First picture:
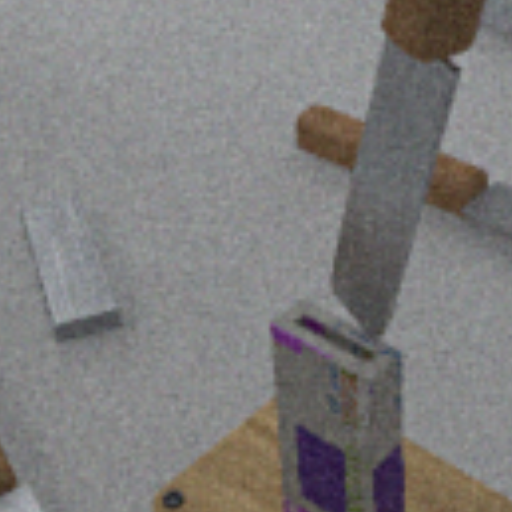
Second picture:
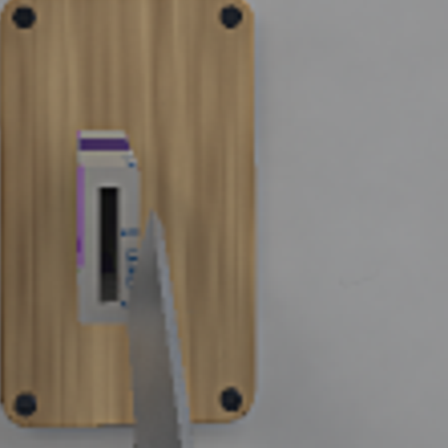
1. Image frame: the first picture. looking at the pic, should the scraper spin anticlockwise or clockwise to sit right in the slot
anticlockwise

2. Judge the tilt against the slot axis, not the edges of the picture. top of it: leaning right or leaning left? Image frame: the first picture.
right

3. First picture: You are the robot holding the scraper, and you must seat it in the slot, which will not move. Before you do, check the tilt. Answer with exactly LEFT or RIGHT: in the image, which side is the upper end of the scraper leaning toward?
RIGHT

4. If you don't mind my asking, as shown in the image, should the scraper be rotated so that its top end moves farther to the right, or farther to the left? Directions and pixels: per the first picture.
Its top end should move 11° farther to the left.

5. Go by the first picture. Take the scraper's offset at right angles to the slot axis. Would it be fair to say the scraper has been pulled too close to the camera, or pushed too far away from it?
pushed

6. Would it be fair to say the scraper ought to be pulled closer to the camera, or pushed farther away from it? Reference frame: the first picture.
pulled

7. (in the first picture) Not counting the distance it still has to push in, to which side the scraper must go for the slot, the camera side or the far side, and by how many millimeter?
To the camera side, 3.7 mm.

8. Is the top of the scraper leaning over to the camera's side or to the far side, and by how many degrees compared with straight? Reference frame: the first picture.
To the camera's side, 10 degrees.

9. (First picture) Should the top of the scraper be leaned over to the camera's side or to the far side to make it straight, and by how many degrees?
To the far side, 10 degrees.

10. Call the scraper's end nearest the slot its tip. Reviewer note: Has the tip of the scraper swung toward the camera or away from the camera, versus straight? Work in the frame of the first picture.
The tip has swung 10° away from the camera.

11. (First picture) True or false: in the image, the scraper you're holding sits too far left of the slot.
False

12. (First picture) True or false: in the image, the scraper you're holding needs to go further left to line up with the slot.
True

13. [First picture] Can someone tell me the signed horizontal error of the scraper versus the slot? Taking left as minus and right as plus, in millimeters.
+4.2 mm
